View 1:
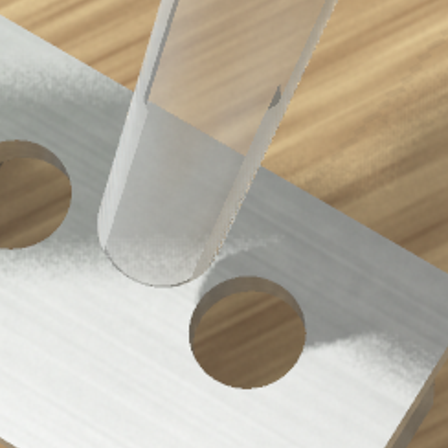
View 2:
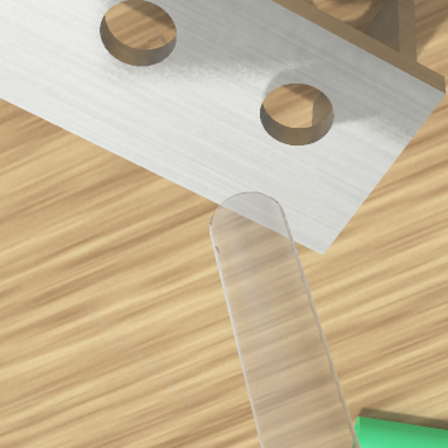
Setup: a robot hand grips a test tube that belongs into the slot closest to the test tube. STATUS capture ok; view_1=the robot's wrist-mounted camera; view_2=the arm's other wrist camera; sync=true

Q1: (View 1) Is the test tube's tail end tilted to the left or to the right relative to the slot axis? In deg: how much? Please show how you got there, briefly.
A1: Tip at (158,232)
30 mm back along its center line: (221,67)
If it were straight, that would be at (107,74)
The difference has a component of 111.3 px to the right
At about 16.18 px/mm, that's 111.3 / 16.18 = 6.9 mm
Its tail end leans asin(6.9 / 30) = 13° that way, so its tip points to the left
Answer: 13° right

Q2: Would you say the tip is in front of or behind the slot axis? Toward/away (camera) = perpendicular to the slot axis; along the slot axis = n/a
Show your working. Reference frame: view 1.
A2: View 1: tip at (158,232), slot at (247,332)
View 2: tip at (246,220), slot at (296,114)
Let g be the gap along the axis, d the offset away from view 1's camera, and s the offset to the right in view 1
s ≈ -4.7 mm
In view 1 it looks 8.8 mm out along the axis: 0.29 g + 0.96 d + 0.04 s = 8.8
In view 2 it looks 13.3 mm out along the axis: 0.55 g - 0.78 d - 0.29 s = 13.3
Solving: g = 24.5 mm, d = 2.0 mm
Answer: Behind
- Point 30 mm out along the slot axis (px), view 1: (221,217)
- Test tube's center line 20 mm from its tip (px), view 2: (275,324)
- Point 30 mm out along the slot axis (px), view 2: (286,252)
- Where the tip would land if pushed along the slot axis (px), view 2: (259,110)
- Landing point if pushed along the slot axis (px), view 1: (188,324)

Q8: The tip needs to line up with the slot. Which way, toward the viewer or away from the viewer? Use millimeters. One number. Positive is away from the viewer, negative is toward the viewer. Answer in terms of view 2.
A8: 0.1
